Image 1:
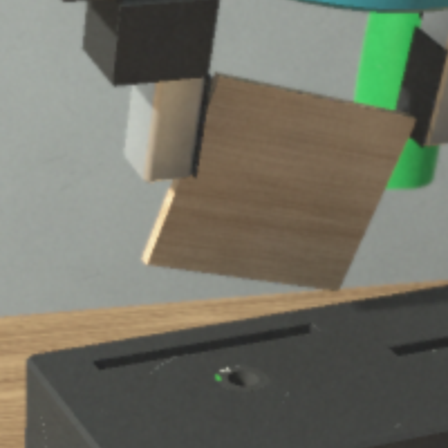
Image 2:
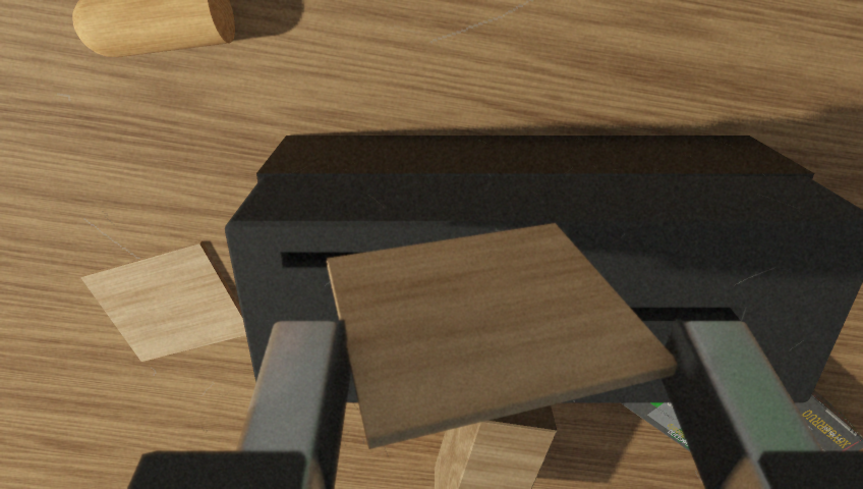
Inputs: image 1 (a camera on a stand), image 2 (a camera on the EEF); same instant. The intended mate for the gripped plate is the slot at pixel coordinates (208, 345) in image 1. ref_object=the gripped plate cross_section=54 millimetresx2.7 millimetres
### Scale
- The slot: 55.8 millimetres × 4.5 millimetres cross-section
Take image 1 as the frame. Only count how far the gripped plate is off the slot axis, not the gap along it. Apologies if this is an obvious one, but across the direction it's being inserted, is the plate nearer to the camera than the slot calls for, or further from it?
further
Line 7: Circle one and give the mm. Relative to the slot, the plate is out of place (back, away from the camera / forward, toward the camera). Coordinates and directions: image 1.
Back, away from the camera, 15.6 mm
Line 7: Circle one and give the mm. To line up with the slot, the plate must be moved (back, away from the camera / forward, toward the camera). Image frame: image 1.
Forward, toward the camera, 15.6 mm
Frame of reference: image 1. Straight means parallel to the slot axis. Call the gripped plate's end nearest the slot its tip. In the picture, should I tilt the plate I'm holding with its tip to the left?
No
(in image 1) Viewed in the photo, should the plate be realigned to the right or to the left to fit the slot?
Left
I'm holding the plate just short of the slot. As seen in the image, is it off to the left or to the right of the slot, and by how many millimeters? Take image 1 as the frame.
To the right, 6.9 mm
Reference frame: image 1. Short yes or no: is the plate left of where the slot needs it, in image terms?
No
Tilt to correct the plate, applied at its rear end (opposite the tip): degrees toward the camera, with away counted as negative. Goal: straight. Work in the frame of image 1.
2°
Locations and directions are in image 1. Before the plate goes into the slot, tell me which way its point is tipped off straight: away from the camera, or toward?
Toward
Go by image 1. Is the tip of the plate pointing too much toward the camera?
Yes
